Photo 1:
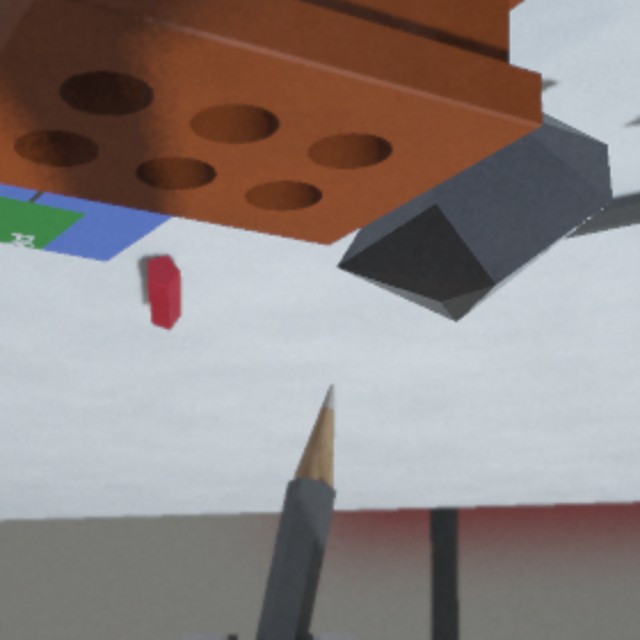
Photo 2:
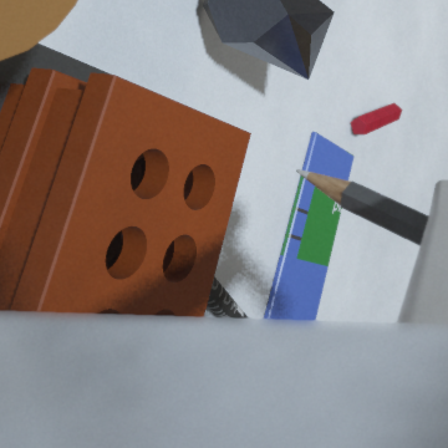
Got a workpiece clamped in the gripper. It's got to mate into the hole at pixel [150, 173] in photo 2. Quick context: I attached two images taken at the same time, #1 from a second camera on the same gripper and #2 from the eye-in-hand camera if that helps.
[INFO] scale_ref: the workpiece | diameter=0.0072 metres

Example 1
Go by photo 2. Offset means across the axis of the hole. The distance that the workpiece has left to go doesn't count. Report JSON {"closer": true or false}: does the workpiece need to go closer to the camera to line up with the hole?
{"closer": true}
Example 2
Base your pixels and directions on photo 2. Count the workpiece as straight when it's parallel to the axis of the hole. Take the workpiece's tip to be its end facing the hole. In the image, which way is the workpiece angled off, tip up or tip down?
Tip up
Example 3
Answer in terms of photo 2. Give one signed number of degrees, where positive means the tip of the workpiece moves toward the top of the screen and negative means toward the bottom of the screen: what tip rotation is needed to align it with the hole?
-14.4
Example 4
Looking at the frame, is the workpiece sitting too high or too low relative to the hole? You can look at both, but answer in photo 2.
Too high
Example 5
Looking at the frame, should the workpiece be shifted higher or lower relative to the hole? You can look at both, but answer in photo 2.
Lower
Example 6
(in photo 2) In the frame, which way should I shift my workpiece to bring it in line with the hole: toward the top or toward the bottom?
bottom
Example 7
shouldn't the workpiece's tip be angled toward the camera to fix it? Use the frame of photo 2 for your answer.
yes
